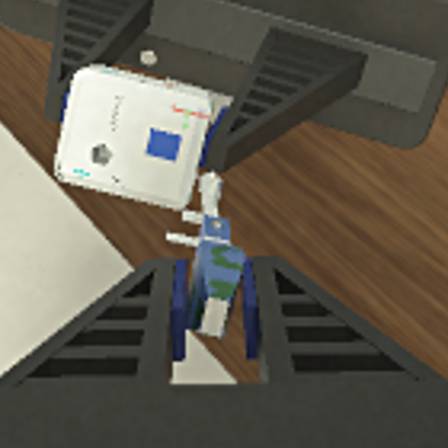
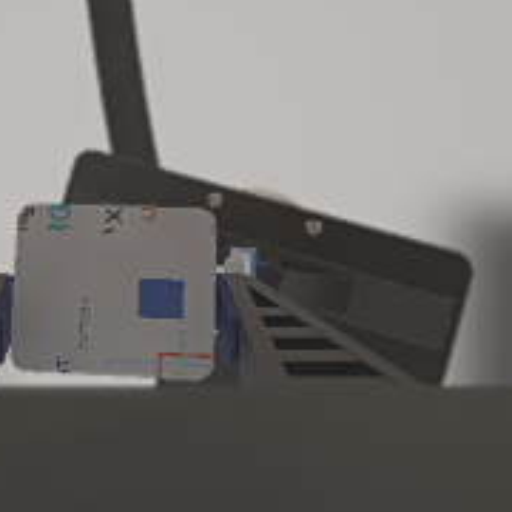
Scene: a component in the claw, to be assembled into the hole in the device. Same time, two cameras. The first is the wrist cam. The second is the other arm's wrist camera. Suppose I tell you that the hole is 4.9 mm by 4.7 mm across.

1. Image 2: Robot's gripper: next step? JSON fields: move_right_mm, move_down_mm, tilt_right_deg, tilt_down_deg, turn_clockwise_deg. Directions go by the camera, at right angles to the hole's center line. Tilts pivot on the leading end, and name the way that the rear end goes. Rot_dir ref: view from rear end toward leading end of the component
{"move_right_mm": -23.9, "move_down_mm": -1.4, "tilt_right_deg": -4, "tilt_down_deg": 1, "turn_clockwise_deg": 1}
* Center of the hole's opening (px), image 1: [101, 155]
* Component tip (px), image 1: [209, 181]
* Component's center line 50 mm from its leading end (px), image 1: [212, 257]
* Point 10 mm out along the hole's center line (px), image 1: [92, 163]
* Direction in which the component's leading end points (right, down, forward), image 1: [0.01, -0.18, 0.98]
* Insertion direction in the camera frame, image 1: [0.08, -0.14, 0.99]
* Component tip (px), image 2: [233, 270]
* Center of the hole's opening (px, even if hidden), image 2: [93, 262]
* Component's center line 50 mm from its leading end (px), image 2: [241, 270]
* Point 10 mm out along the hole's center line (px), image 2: [100, 264]
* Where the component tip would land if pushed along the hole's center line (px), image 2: [234, 270]
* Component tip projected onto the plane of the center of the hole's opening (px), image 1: [209, 180]
